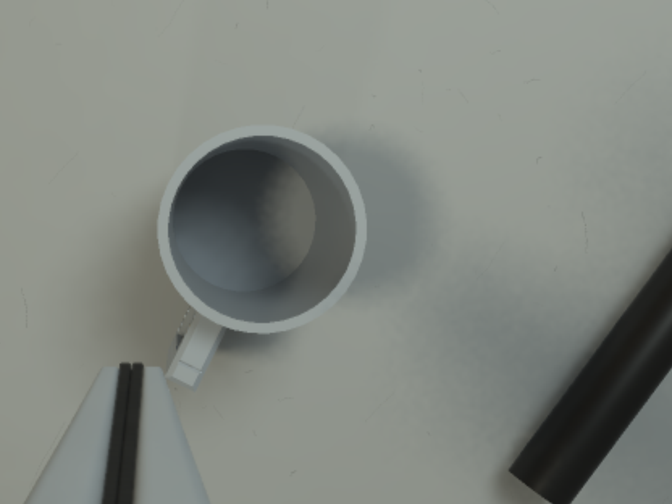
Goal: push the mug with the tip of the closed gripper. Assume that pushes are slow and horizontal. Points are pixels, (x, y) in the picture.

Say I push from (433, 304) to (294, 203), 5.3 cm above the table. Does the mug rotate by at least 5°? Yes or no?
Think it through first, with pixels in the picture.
In the picture, it goes mostly left.
The center of mass is at (242, 238). Projected to the push's height, it's at (247, 241).
The push's line passes above the center of mass.
Pushing left, above the center of mass, turns it counterclockwise.
Answer: Yes
